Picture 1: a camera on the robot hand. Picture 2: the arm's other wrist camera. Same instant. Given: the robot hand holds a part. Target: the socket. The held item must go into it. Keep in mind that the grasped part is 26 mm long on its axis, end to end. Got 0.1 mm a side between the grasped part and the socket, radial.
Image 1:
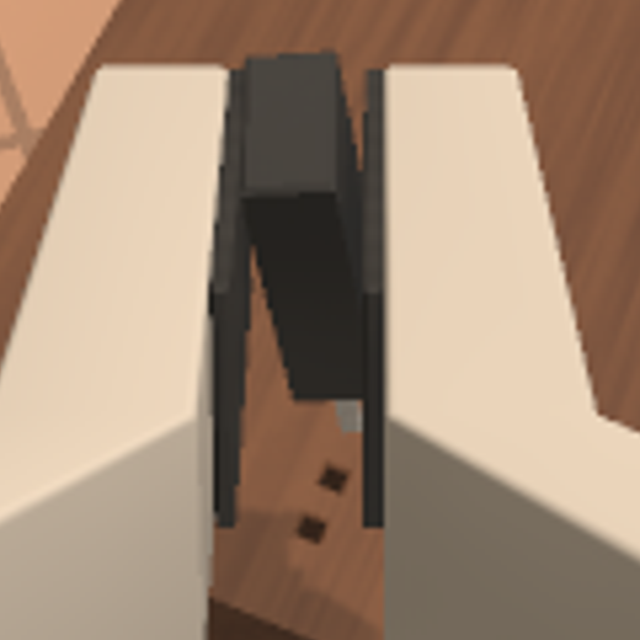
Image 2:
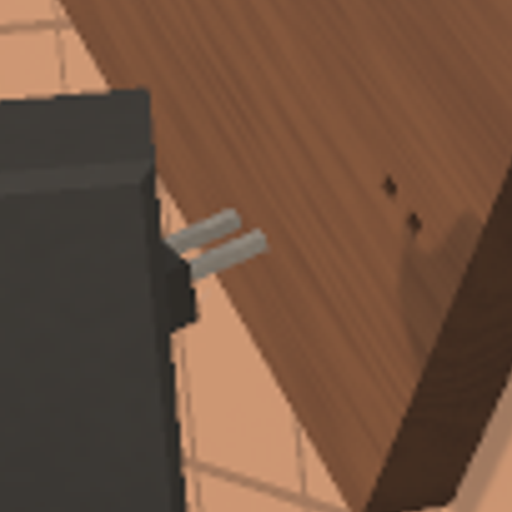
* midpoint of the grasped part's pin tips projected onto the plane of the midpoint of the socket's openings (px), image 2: (399, 205)
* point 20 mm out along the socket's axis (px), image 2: (133, 247)

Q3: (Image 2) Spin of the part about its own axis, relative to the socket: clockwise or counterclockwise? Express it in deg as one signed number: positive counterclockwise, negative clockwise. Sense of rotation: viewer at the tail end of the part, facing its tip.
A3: 20.4

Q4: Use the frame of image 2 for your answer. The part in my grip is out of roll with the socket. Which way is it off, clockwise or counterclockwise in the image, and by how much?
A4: Counterclockwise, by 20.4°.

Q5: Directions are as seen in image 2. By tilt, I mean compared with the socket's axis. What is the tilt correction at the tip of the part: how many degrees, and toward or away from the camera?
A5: 5.7° away from the camera
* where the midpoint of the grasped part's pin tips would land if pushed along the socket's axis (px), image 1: (323, 501)
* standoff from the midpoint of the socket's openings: 11.5 mm
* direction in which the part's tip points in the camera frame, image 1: [0.11, 0.66, 0.75]
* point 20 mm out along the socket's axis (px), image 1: (374, 310)
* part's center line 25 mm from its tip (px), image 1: (290, 132)
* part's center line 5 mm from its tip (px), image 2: (183, 257)

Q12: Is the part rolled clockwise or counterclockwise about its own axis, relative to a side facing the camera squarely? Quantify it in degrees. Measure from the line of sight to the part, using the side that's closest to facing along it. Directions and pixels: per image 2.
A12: Hard to tell from this view: probably between 63.0° clockwise and 29.0° clockwise. A closer look or another angle would help.
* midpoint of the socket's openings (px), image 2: (399, 206)
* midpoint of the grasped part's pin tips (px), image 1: (352, 394)
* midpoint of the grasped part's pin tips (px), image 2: (249, 228)

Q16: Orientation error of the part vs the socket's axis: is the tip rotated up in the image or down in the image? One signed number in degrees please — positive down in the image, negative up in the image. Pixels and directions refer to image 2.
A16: -13.9

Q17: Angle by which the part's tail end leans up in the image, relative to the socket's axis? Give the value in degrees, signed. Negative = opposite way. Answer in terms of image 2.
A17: -13.9
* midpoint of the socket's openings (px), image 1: (322, 502)

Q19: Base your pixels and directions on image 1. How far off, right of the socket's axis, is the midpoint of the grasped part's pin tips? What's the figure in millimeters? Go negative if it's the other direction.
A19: 0.0

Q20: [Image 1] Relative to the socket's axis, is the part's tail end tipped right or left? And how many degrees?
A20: left, 14.1°

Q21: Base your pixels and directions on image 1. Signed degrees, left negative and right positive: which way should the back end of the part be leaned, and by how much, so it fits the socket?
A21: +14.1°
